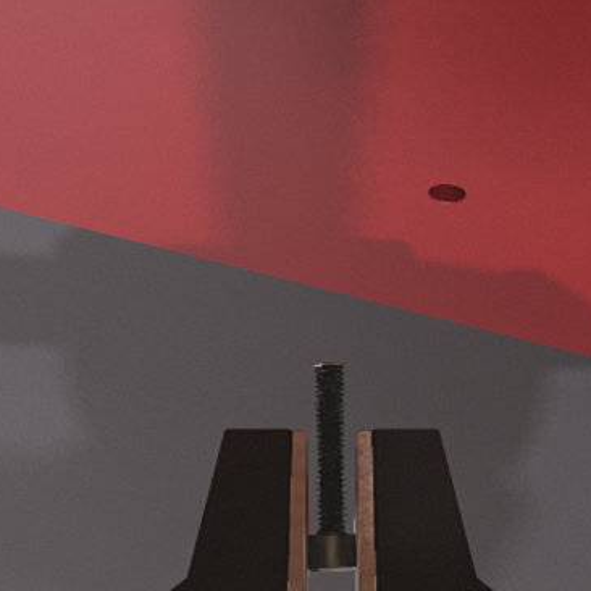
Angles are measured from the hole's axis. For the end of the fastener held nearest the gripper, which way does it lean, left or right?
right
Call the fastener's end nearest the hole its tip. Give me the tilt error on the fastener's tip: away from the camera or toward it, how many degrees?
Toward the camera, 16°
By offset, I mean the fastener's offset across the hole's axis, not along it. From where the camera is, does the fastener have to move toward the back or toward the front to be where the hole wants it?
back
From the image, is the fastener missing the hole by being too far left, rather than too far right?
Yes
